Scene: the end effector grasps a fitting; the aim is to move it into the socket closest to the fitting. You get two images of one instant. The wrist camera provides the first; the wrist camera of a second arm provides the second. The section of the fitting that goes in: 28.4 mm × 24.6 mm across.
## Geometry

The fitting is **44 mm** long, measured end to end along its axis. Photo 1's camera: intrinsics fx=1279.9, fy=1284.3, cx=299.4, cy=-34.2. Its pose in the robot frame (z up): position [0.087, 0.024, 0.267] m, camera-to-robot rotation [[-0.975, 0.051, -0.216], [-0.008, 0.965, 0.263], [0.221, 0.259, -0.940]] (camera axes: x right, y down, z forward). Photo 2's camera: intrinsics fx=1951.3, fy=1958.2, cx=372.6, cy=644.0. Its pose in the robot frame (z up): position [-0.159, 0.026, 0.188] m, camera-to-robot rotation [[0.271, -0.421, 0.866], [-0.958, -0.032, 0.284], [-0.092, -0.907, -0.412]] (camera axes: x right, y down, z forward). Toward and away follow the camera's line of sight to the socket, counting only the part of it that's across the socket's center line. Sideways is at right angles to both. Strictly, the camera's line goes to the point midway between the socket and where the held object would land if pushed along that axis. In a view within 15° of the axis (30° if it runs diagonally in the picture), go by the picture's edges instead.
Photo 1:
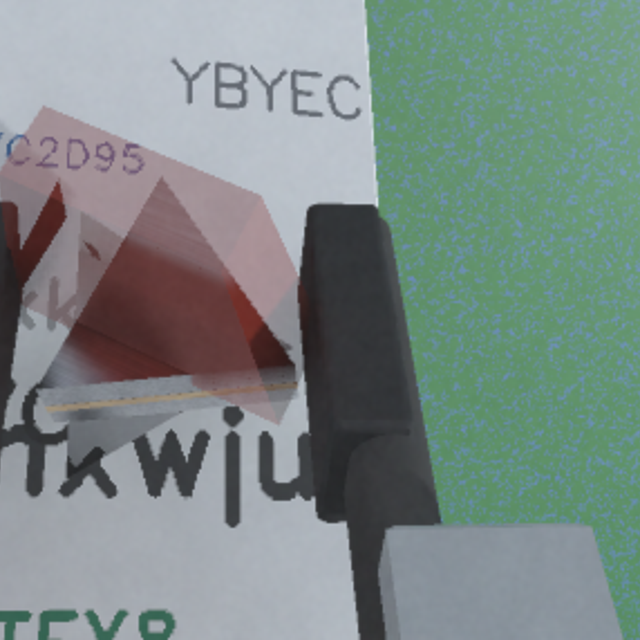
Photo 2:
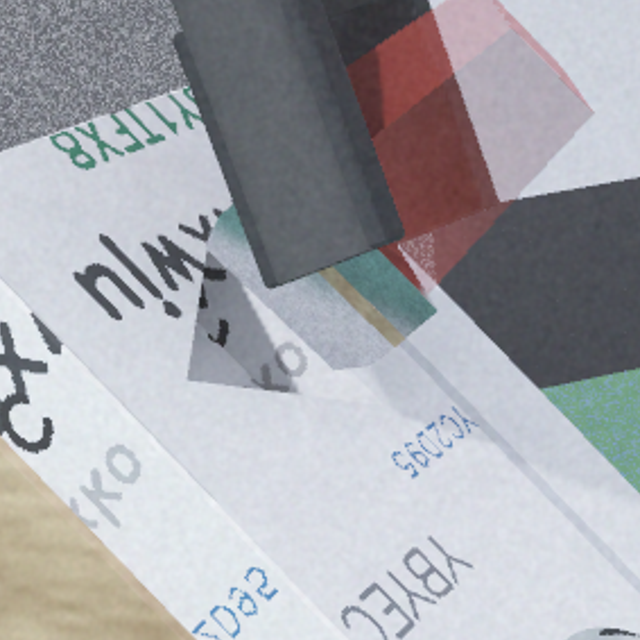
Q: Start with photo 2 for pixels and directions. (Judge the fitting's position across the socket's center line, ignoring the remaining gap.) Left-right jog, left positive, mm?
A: -4 mm

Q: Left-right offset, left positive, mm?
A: 4 mm

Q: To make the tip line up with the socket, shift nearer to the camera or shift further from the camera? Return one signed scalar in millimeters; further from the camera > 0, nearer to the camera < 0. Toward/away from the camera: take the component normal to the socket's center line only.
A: 2

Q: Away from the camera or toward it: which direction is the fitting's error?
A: Toward the camera.

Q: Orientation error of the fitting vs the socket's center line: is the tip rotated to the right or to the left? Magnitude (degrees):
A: 10 degrees left

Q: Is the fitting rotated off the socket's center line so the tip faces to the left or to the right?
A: left

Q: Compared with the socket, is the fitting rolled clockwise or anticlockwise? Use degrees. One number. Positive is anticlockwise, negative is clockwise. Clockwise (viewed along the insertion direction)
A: -28

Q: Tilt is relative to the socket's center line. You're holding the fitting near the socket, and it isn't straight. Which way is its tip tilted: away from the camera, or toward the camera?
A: toward

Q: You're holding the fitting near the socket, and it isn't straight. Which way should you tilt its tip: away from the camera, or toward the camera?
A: away
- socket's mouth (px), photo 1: (149, 341)
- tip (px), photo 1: (179, 354)
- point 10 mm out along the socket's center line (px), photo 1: (164, 319)
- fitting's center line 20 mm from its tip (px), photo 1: (159, 288)
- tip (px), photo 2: (265, 284)
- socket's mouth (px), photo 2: (262, 335)
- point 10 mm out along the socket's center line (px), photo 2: (305, 283)
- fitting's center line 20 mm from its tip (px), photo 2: (384, 181)
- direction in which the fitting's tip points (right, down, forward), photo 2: [-0.75, 0.58, 0.31]
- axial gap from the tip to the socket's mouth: 7 mm
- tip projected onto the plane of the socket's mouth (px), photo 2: (235, 322)
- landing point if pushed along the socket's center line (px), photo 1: (167, 368)
